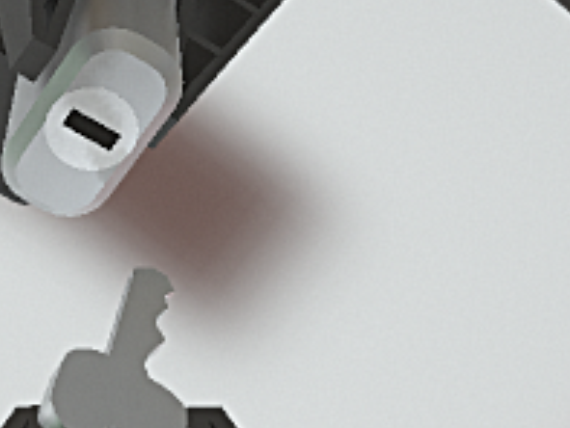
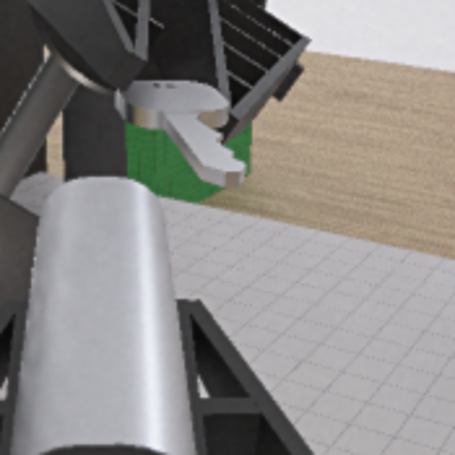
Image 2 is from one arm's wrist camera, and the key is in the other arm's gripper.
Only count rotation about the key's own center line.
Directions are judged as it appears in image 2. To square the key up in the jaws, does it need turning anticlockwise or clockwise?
Clockwise

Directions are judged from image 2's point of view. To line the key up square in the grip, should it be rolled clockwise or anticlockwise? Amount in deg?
Clockwise, 29 degrees
